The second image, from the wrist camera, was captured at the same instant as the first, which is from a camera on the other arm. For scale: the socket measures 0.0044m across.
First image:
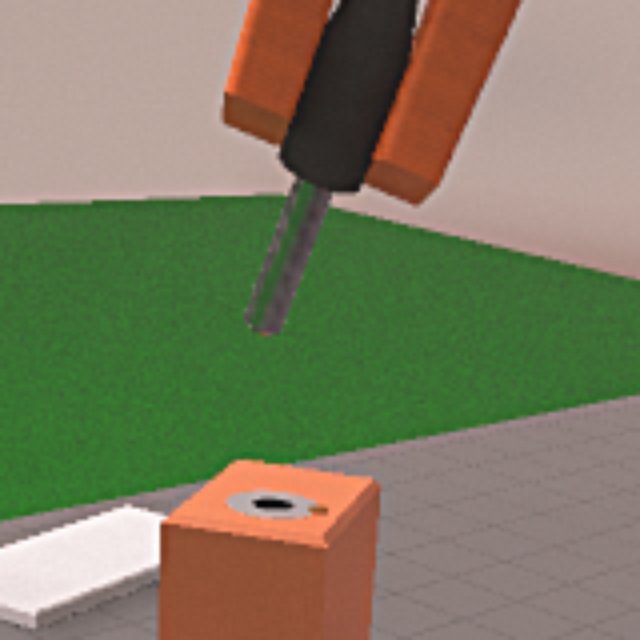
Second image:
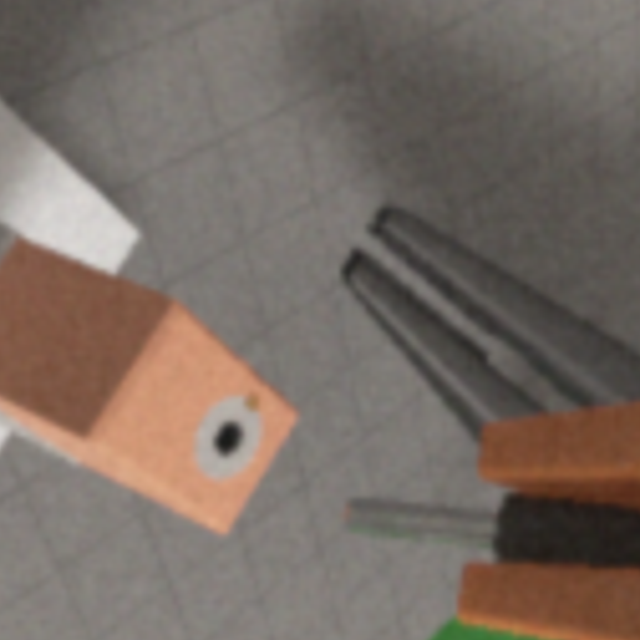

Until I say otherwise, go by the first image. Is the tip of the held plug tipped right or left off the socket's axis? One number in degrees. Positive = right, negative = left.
-16
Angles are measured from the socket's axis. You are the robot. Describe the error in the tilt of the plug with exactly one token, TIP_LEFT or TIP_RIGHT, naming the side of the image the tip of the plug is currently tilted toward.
TIP_LEFT
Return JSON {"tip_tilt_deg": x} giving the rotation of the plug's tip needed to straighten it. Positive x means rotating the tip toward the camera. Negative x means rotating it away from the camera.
{"tip_tilt_deg": 15}
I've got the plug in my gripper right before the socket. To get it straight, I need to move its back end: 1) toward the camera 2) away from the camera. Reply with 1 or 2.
2
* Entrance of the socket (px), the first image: (272, 505)
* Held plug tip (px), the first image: (261, 328)
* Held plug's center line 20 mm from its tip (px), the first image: (326, 152)
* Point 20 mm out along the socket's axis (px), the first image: (282, 320)
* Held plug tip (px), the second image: (349, 514)
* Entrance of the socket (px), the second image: (228, 438)
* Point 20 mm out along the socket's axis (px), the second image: (357, 497)
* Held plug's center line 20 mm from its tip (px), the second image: (523, 533)
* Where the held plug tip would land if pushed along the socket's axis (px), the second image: (226, 456)
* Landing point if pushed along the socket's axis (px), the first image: (252, 505)
